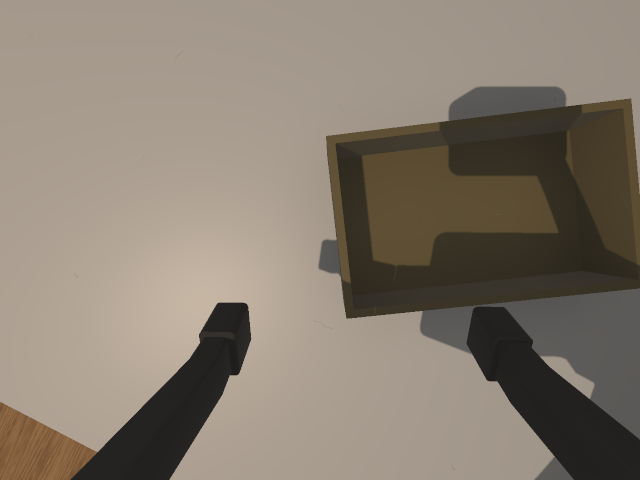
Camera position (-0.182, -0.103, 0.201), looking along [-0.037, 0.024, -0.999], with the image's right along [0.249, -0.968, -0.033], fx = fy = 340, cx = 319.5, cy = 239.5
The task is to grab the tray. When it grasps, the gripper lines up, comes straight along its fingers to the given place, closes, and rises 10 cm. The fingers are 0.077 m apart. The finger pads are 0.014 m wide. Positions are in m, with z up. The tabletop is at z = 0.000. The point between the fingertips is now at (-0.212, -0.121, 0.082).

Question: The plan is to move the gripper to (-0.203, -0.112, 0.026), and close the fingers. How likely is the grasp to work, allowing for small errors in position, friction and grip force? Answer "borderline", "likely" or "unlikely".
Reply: borderline

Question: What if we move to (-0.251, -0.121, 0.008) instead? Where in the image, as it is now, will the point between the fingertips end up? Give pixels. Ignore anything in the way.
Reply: (331, 353)

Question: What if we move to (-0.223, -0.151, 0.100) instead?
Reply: (453, 402)
